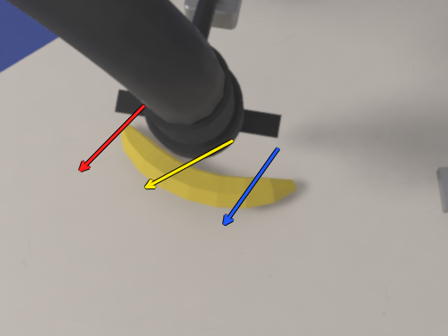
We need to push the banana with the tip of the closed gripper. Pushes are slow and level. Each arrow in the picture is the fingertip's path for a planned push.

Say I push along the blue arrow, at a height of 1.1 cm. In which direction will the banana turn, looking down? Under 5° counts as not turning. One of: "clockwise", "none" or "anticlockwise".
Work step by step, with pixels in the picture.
The push goes from (277, 149) to (224, 223).
In the picture, it goes mostly down.
The center of mass is at (196, 177).
The push's line passes right of the center of mass.
Pushing down, right of the center of mass, turns it clockwise.
Answer: clockwise
